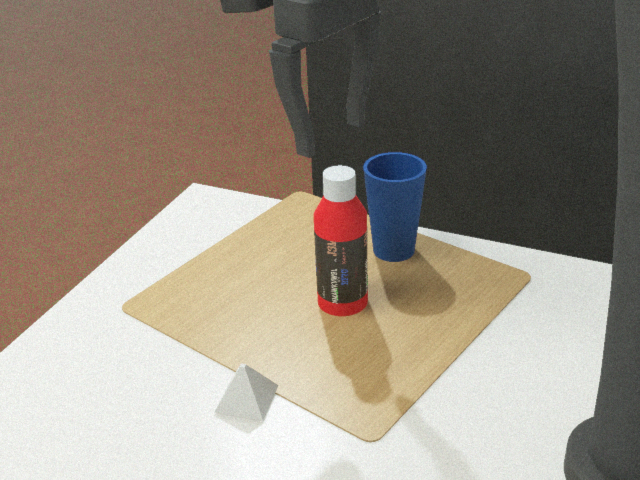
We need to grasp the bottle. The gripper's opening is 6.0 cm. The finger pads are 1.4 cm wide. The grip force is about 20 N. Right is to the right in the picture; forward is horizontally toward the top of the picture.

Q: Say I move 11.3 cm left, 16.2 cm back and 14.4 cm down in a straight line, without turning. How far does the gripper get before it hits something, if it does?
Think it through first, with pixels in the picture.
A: Path of the gripper's tip: [331, 138] to [192, 405]
Height above the table: 17.4 cm to 3.0 cm
Nothing is in the way.
Answer: All the way
